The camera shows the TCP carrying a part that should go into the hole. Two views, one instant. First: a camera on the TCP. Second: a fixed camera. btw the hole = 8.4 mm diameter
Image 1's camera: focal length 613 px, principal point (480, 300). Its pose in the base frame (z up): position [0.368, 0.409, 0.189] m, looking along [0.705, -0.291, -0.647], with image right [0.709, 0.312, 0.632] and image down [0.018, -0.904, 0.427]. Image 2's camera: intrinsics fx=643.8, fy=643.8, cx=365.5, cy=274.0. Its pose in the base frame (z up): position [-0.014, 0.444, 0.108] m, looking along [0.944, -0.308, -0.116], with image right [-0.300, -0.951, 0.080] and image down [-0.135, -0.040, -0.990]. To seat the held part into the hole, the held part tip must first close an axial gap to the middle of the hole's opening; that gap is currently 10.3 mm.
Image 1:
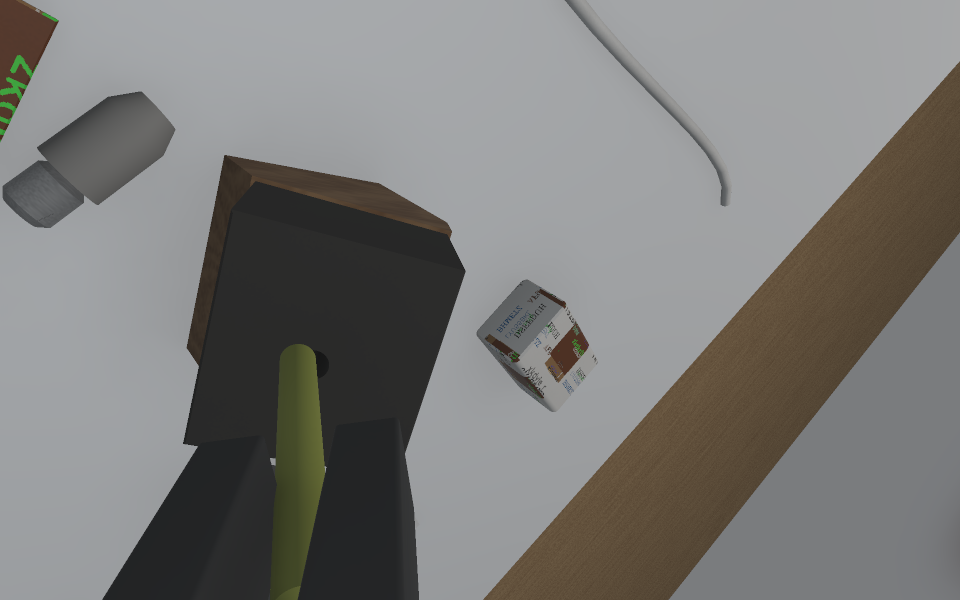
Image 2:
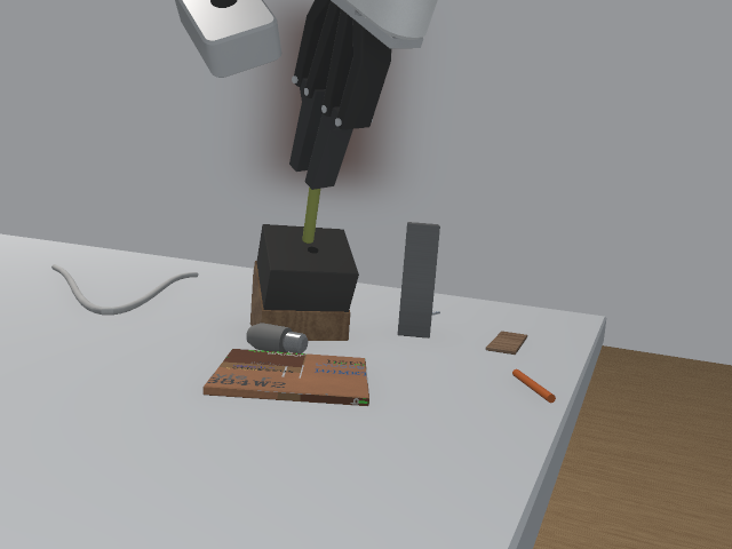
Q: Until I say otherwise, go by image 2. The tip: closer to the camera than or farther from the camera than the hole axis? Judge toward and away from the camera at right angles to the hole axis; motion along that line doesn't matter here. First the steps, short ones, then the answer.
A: Image 2: tip at (307, 241), hole at (313, 250)
Image 1: tip at (297, 357), hole at (312, 365)
Let g be the gap along the axis, d the offset away from image 2's camera, and s the offset to the right in image 2
s ≈ -5.0 mm
In image 2 it looks 5.2 mm out along the axis: 0.82 g + 0.57 d = 5.2
In image 1 it looks -3.5 mm across the axis (right is positive): 0.93 d - 0.36 s = -3.5
Solving: g = 10.3 mm, d = -5.7 mm
Answer: closer

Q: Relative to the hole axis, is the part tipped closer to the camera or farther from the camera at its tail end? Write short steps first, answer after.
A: If it were straight, the part would be seen about 56° from end-on
It's seen about 60° from end-on
Its tail end leans 60 - 56 = 4° farther from the camera, so its tip points closer to the camera
Answer: farther

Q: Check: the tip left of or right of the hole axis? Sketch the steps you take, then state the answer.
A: Tip at (307, 241), hole at (313, 250)
Gap along the axis ≈ 10.3 mm
Pushed straight in, it lands at (305, 252)
Its miss has a component of 6.8 px left
Scale that way ≈ 1.37 px/mm
Offset = 6.8 / 1.37 = 5.0 mm
Answer: left
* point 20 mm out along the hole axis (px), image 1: (306, 405)
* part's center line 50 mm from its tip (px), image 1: (300, 488)
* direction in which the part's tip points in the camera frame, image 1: [-0.28, -0.34, 0.90]
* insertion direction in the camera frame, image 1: [-0.18, -0.36, 0.92]
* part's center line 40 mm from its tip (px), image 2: (314, 191)
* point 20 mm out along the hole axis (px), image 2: (317, 227)
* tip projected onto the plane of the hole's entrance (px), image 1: (301, 339)

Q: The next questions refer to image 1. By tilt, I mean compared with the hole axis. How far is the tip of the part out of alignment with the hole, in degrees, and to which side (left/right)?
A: 5 degrees, left

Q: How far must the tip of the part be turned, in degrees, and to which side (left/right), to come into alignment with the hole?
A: 5 degrees, right

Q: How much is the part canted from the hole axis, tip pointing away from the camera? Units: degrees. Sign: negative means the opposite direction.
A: +2

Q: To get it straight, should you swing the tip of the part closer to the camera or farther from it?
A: closer
